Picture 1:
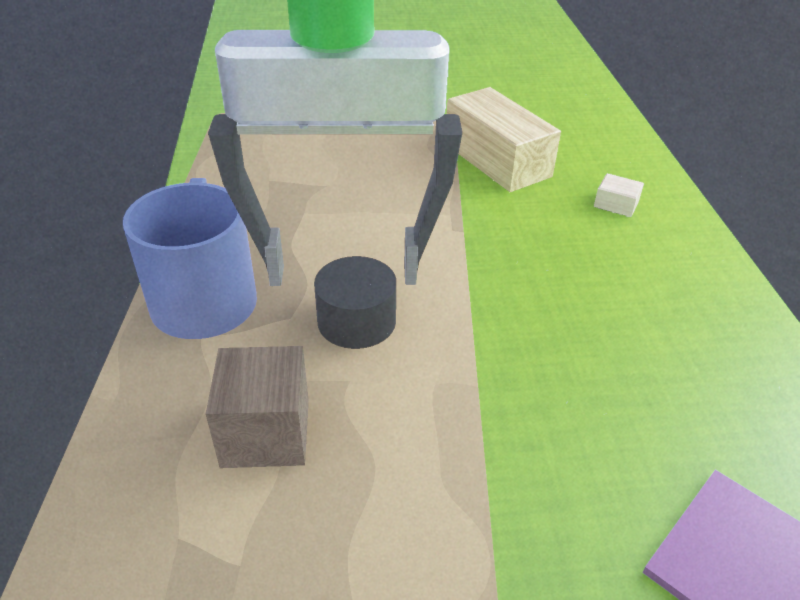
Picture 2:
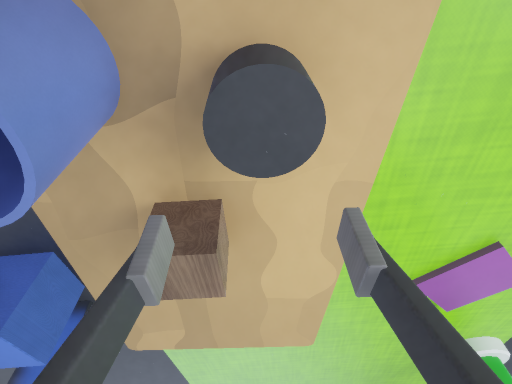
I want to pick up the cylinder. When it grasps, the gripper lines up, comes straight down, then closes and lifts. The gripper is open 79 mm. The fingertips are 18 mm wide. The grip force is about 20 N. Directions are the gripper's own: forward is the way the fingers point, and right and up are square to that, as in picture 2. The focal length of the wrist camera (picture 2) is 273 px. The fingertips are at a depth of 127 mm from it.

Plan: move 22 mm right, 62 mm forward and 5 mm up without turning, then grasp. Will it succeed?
No.
